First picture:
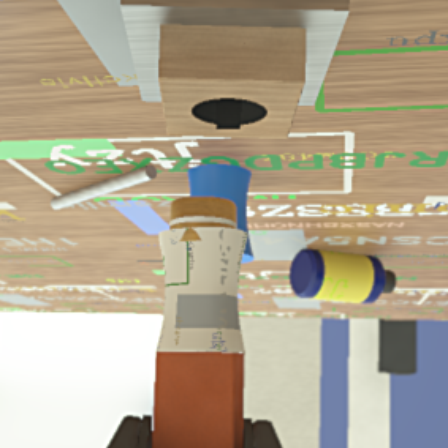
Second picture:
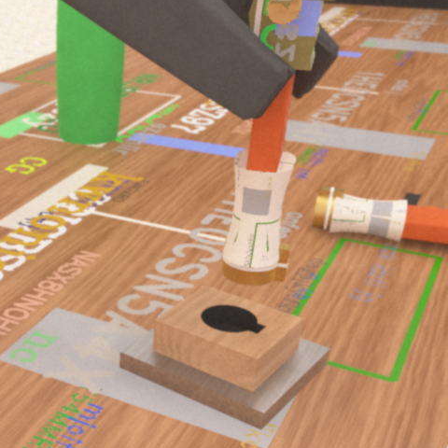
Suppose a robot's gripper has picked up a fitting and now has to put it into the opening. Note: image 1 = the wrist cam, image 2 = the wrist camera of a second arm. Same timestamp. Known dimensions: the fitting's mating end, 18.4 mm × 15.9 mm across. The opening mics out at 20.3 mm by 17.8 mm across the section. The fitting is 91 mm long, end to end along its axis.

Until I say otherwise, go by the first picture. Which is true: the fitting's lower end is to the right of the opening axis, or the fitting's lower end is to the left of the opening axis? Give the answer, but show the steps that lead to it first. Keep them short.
Leading end at [203, 204], opening at [229, 112]
Gap along the axis ≈ 20.3 mm
Pushed straight in, it lands at [206, 122]
Its miss has a component of 22.5 px to the left
Scale that way ≈ 4.21 px/mm
Offset = 22.5 / 4.21 = 5.3 mm
Answer: Left
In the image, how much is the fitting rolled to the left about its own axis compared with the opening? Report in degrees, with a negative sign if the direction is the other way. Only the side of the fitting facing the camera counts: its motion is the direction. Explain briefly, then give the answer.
Across its leading end, its midline runs from [174, 206] to [233, 201]
Matched to the opening, that would run from [172, 203] to [234, 204]
So it's rolled about 21° to the left
Answer: +21
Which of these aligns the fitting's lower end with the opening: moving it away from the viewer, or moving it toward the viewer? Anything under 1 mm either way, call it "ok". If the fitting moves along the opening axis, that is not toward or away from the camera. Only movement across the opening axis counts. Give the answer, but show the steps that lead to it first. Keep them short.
The first picture: leading end at [203, 204], opening at [229, 112]
The second picture: leading end at [248, 274], opening at [229, 318]
Let g be the gap along the axis, d the offset away from the first picture's camera, and s the offset to the right in the first picture
s ≈ -5.4 mm
In the first picture it looks 21.4 mm out along the axis: 0.94 g + 0.35 d + 0.01 s = 21.4
In the second picture it looks 3.9 mm across the axis (right is positive): 0.9 d + 0.43 s = 3.9
Solving: g = 20.2 mm, d = 6.9 mm
Answer: Toward
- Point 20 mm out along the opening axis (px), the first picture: [226, 196]
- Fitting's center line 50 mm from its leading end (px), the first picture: [198, 414]
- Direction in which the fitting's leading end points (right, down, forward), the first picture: [0.03, -0.99, 0.11]
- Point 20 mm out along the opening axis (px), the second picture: [236, 262]
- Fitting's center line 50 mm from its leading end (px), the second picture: [272, 108]
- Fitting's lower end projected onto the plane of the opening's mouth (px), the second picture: [240, 332]
